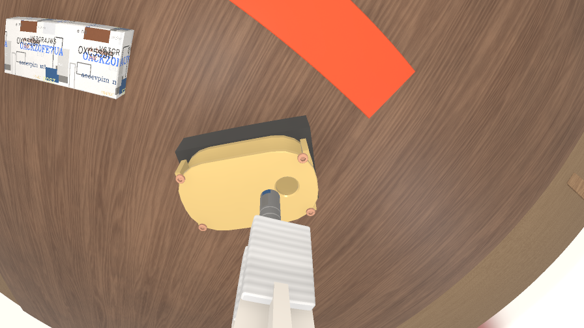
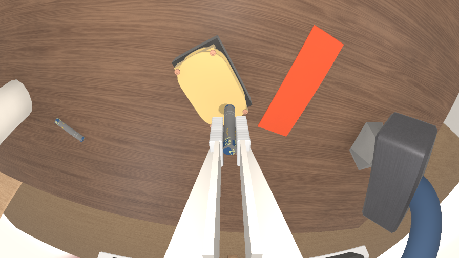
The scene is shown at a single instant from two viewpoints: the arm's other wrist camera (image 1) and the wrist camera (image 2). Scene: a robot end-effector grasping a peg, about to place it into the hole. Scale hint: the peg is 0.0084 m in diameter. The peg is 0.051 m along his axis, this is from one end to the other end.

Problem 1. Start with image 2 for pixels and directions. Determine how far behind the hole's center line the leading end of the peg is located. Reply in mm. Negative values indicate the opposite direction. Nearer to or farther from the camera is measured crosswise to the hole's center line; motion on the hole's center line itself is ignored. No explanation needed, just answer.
-10
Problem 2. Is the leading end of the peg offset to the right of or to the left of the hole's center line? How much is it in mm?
right, 4 mm
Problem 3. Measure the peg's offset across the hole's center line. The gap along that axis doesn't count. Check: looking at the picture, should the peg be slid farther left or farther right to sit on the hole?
Farther left
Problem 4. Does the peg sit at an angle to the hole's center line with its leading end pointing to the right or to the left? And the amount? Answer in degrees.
right, 1°
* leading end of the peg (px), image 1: (270, 197)
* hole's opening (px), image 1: (287, 187)
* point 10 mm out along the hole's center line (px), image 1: (288, 199)
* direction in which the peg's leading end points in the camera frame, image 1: [-0.07, -0.53, 0.84]
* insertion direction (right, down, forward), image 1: [-0.07, -0.51, 0.86]
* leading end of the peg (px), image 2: (229, 108)
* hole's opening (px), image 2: (225, 109)
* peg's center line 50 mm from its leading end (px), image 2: (229, 149)
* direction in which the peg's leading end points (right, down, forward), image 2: [0.00, -0.57, 0.82]
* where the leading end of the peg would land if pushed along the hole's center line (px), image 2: (229, 100)
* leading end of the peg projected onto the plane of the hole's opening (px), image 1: (269, 176)
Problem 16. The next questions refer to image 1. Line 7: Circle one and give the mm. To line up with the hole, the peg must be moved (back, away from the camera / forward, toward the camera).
Back, away from the camera, 7 mm
